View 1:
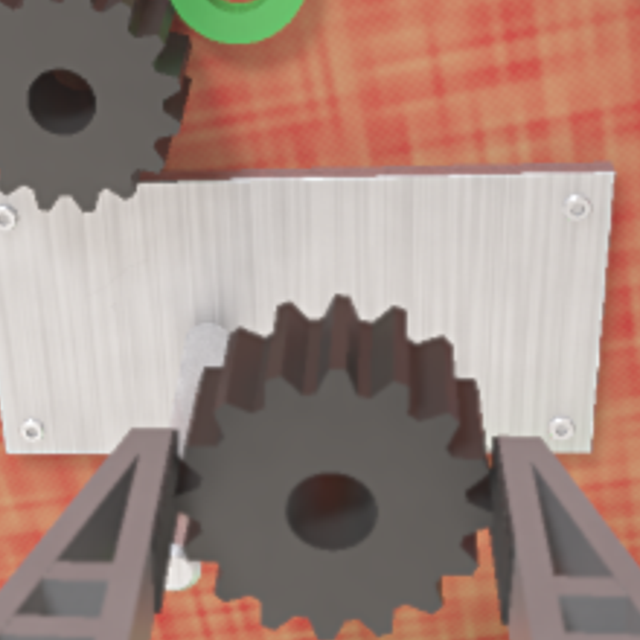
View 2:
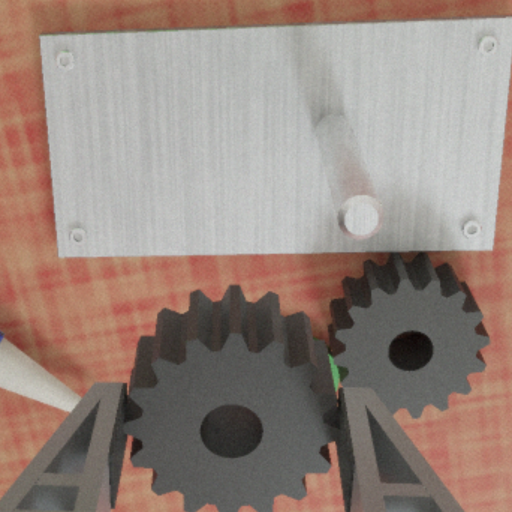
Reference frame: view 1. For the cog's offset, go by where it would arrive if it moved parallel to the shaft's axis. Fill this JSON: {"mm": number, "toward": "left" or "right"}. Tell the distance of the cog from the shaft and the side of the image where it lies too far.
{"mm": 19.0, "toward": "right"}
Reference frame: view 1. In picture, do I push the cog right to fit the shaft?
No
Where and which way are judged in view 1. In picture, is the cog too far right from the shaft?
Yes
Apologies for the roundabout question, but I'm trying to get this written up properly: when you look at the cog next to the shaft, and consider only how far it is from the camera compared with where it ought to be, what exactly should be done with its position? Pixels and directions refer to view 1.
Move it farther from the camera
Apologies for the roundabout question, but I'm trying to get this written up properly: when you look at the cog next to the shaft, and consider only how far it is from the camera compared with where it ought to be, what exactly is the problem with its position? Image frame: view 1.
It's too close to the camera
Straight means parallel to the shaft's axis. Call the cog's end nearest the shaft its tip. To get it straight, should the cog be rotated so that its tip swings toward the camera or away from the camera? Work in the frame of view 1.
Toward the camera
